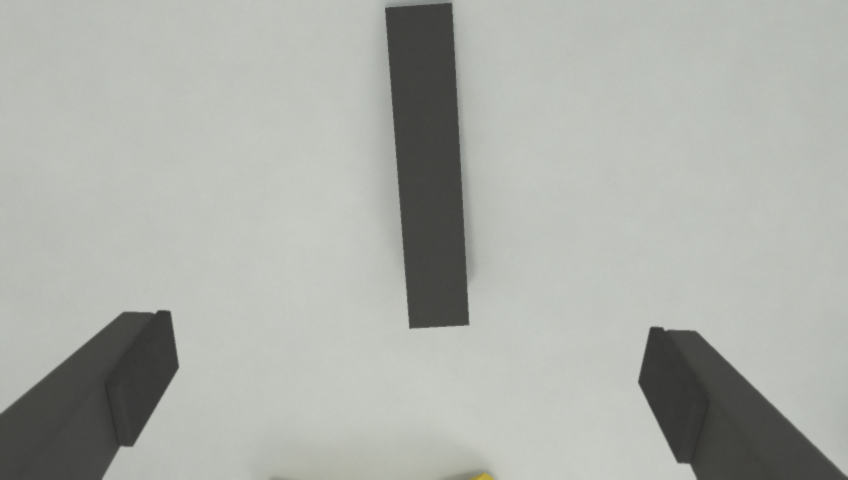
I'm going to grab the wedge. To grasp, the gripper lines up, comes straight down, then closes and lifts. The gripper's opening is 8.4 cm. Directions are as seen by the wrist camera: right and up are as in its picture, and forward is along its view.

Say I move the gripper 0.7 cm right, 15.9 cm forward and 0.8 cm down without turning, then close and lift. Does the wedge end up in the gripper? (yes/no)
yes

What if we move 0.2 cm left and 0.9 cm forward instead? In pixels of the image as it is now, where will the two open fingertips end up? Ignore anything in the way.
(185, 331) and (617, 345)

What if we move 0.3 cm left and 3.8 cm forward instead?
(225, 314) and (576, 325)

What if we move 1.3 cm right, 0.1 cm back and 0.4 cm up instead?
(248, 318) and (717, 334)

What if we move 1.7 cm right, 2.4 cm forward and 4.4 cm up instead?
(298, 117) and (684, 132)

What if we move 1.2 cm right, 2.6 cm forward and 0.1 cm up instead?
(276, 315) and (655, 327)

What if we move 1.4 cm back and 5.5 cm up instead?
(140, 2) and (673, 23)
